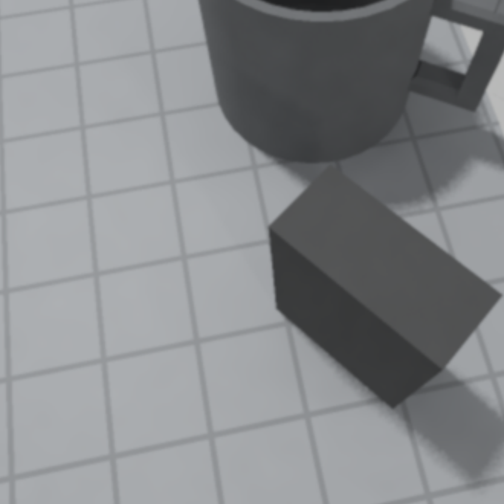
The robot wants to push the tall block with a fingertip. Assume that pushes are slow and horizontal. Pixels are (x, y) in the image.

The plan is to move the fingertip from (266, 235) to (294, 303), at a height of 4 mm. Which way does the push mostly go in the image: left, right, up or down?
down

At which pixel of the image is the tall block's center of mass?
(365, 303)

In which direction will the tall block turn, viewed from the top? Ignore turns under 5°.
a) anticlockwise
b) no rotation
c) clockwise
a
